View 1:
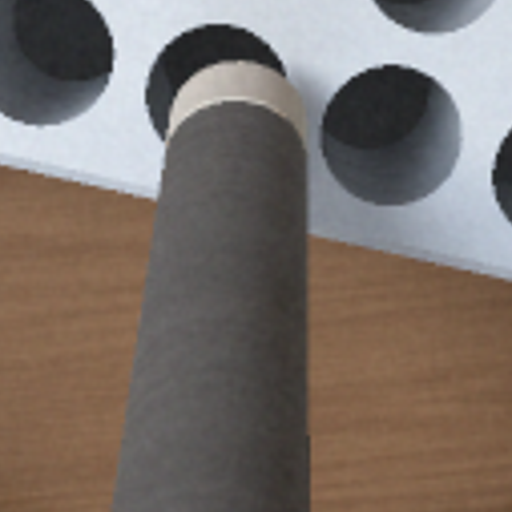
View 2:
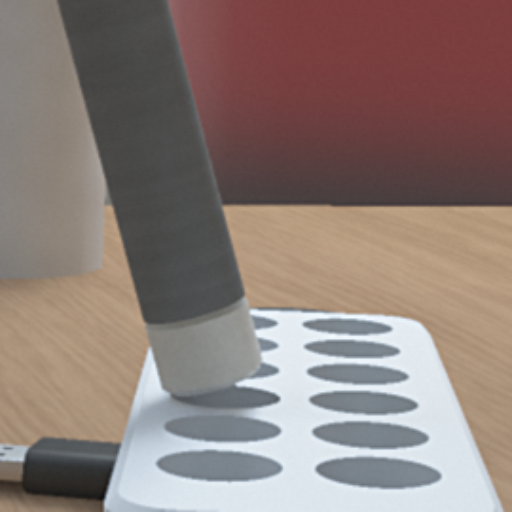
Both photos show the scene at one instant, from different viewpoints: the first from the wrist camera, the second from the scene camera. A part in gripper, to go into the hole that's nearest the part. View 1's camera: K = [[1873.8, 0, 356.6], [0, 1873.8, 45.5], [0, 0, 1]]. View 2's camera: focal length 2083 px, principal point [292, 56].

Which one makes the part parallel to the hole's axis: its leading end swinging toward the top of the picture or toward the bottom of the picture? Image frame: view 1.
Down

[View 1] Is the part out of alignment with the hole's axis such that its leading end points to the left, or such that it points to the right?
Right

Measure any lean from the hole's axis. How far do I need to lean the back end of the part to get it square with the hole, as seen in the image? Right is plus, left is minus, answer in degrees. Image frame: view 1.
2°

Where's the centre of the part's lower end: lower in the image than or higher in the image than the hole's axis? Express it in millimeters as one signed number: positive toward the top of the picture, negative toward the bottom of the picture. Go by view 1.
-2.5
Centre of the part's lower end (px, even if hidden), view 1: [239, 120]
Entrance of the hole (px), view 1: [217, 95]
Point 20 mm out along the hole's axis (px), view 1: [214, 121]
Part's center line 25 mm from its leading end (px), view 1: [231, 227]
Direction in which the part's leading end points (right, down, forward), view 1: [-0.03, -0.40, 0.92]
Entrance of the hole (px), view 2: [225, 396]
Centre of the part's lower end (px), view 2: [213, 379]
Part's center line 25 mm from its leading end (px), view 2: [170, 217]
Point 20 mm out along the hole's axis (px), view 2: [231, 262]
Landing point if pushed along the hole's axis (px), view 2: [213, 400]
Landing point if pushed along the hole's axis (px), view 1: [239, 116]

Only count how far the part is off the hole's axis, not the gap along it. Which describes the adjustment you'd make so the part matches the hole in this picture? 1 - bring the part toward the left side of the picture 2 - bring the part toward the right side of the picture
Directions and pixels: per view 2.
2

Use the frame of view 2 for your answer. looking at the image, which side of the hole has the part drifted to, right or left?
left

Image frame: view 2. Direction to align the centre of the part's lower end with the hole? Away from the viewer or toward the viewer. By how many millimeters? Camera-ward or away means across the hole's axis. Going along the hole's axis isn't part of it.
2.9 mm away

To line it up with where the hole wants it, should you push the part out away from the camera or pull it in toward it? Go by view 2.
Push out
